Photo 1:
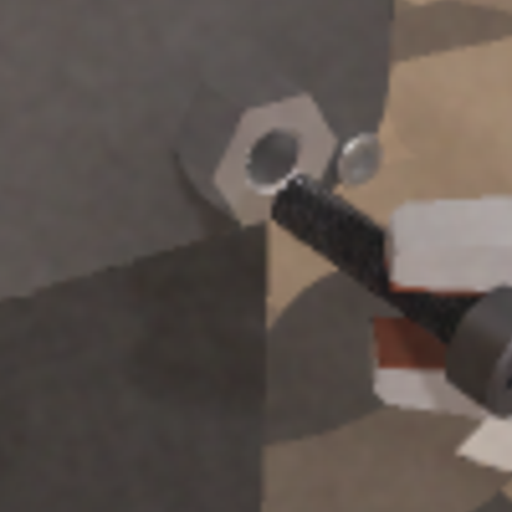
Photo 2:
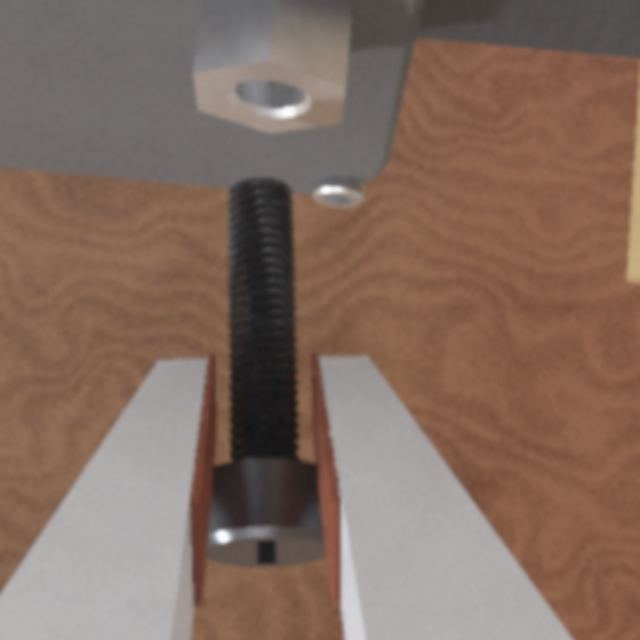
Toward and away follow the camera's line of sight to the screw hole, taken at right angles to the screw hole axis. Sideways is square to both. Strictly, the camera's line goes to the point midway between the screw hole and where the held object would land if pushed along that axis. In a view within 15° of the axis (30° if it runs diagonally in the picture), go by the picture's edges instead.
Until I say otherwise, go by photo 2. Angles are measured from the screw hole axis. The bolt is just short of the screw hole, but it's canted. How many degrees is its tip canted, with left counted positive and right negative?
+6°
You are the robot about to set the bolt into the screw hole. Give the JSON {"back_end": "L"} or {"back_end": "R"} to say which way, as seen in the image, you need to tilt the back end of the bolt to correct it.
{"back_end": "L"}
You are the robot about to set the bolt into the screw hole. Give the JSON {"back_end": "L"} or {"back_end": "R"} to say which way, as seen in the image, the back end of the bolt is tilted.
{"back_end": "R"}
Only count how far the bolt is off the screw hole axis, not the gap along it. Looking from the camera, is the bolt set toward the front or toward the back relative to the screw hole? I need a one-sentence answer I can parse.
It is set toward the back.
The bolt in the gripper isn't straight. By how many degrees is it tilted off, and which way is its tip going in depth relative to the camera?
9°, tip away from the camera
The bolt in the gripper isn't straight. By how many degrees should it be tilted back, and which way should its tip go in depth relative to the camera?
9°, tip toward the camera
